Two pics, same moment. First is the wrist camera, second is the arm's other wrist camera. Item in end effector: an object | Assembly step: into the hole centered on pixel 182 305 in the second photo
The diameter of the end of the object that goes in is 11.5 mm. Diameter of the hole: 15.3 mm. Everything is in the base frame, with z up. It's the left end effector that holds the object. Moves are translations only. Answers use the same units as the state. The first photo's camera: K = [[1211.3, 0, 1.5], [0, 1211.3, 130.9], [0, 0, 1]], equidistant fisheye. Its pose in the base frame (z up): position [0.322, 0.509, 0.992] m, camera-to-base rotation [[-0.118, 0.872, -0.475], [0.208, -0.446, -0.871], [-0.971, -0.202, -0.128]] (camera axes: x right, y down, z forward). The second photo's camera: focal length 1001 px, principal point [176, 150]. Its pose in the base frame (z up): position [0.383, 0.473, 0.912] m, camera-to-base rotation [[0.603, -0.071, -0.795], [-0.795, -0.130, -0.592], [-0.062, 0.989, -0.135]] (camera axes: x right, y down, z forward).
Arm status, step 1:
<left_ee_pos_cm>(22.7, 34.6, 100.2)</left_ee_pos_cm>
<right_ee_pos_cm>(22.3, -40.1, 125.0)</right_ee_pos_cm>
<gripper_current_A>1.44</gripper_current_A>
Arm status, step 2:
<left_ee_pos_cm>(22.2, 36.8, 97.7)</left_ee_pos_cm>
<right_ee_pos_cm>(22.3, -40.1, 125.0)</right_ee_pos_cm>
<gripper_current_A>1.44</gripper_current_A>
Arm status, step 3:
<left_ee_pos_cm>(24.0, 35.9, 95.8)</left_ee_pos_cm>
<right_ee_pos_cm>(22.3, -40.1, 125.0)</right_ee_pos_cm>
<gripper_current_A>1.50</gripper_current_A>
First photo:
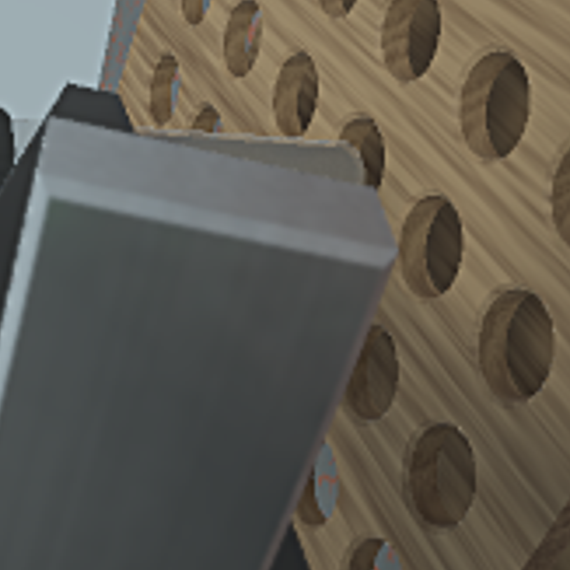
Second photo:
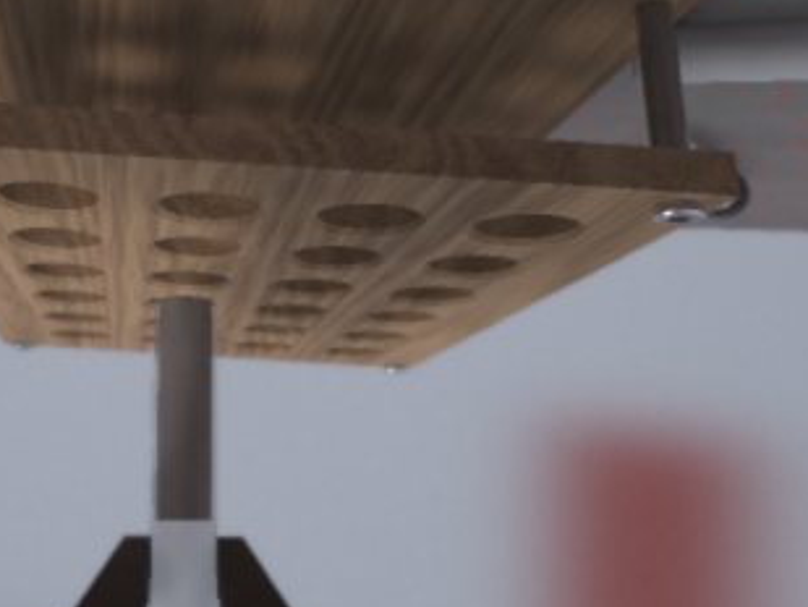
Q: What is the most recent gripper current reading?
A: 1.50 A
